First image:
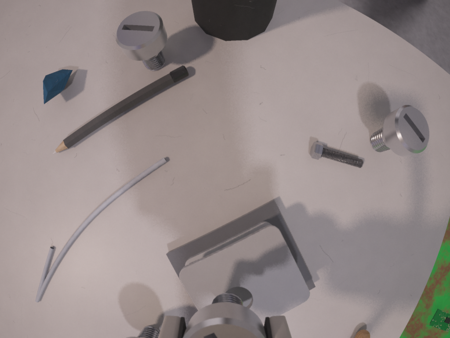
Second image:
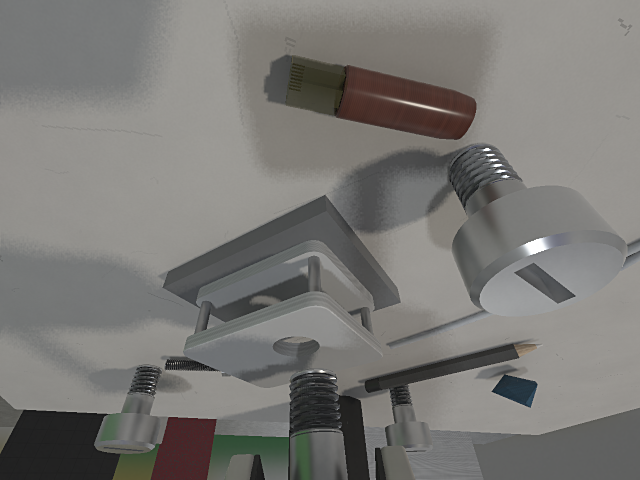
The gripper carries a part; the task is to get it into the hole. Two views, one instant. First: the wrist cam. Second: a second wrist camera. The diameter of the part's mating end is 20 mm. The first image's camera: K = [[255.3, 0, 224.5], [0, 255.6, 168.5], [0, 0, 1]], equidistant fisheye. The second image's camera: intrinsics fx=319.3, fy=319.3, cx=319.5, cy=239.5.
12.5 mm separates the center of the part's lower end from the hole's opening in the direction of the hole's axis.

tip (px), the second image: (313, 376)
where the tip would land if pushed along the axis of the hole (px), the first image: (227, 298)

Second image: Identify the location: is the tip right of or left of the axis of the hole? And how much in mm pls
right, 7.0 mm

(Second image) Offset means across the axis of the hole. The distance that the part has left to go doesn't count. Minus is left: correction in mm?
-7.0 mm
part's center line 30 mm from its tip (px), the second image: (318, 465)
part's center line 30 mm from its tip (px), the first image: (225, 329)
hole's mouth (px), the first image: (237, 300)
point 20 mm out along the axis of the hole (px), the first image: (239, 313)

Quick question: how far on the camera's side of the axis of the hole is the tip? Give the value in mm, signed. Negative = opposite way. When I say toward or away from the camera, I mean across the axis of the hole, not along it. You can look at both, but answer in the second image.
-0.8
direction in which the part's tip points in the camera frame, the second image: [-0.07, -0.73, 0.67]
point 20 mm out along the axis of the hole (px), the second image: (295, 396)
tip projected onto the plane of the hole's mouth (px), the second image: (312, 347)
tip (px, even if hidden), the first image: (227, 306)
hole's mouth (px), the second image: (296, 346)

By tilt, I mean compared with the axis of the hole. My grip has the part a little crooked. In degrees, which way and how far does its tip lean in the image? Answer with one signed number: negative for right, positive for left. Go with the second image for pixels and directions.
2.1°

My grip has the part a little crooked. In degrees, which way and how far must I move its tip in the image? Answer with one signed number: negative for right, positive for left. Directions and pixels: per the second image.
-2.1°
